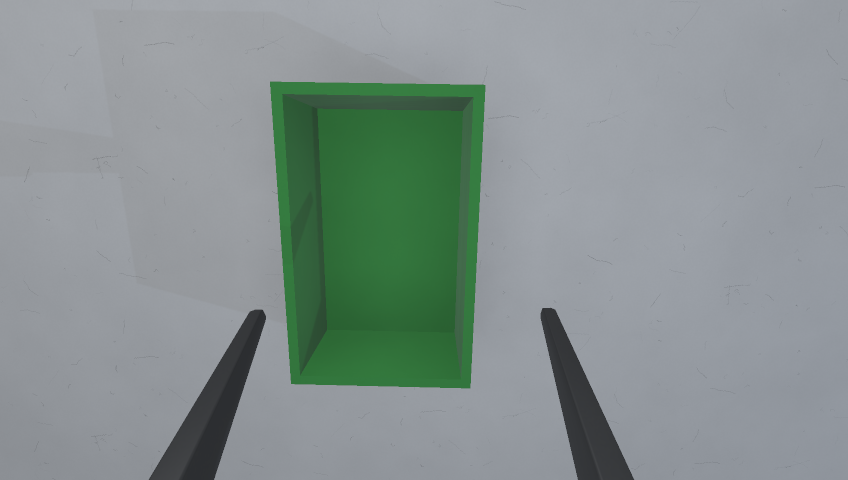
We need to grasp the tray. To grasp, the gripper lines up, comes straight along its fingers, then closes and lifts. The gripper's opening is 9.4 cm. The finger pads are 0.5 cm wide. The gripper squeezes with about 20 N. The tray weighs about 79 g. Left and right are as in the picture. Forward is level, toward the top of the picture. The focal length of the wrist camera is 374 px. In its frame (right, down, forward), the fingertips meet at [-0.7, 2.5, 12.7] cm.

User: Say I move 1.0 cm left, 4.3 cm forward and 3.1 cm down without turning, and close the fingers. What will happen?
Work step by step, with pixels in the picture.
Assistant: Open fingertips: [263, 181] and [499, 178]
Their height above the table: 3.2 cm
Way in: clear.
The fingers overlap it by 1.5 cm from their tips.
Width at the pads: 7.4 cm
Once gripped, the pads press on it head-on.
Weight: about 79 g
Center of mass: [387, 233]
The pads can hold that.
Answer: It's held firmly, and lifts cleanly.

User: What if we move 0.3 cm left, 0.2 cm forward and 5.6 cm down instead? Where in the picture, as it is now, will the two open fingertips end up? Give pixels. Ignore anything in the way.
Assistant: [307, 261] and [500, 259]

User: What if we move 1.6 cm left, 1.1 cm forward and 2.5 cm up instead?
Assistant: [161, 313] and [508, 311]
